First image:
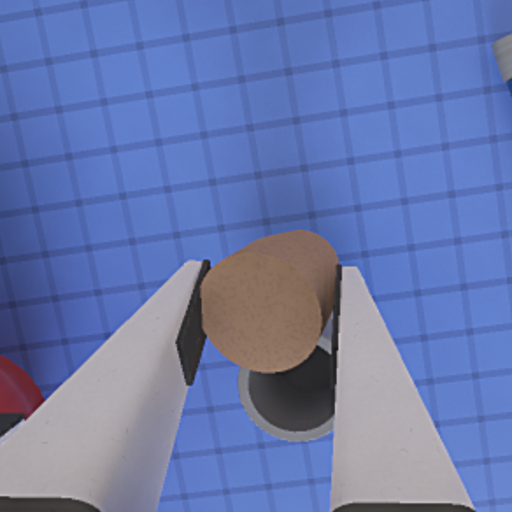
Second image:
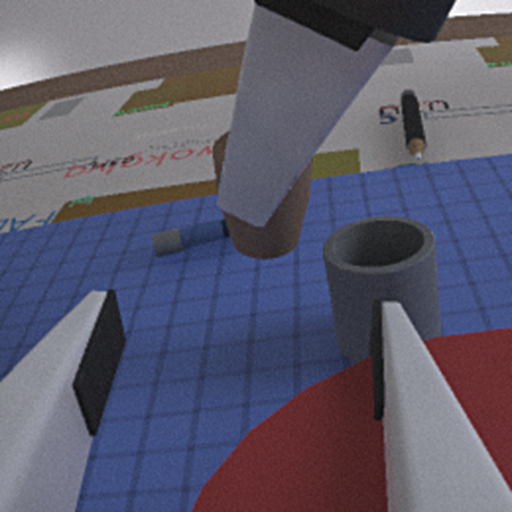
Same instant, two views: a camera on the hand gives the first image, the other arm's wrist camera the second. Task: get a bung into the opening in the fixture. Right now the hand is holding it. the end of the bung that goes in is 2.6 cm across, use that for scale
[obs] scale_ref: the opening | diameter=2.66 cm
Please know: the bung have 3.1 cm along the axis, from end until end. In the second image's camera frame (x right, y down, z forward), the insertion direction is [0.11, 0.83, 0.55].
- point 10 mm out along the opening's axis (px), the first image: (288, 399)
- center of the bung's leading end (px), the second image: (265, 238)

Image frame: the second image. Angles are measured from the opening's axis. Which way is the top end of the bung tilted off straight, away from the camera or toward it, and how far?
Toward the camera, 9.9 degrees
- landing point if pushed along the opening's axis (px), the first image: (304, 265)
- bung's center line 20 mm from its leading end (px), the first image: (276, 294)

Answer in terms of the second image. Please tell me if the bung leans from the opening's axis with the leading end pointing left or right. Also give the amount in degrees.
8.8 degrees left

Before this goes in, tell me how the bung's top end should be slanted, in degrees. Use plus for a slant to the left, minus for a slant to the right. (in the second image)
+8.8°
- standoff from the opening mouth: 2 mm
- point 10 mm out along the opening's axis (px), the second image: (374, 211)

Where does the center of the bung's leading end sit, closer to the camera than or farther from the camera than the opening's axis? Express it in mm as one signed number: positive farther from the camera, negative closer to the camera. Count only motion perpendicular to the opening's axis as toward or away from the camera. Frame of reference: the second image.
+10

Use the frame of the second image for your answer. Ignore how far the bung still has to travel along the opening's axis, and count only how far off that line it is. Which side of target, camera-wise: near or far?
Far.
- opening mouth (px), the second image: (378, 242)
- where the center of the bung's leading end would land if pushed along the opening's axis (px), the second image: (267, 245)
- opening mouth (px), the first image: (295, 385)
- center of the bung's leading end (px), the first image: (302, 266)

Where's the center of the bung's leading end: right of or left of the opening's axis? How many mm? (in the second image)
32 mm left

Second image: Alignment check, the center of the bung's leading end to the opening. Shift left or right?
right

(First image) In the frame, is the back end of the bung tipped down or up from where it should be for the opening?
down

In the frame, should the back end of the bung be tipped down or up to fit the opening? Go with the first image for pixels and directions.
up
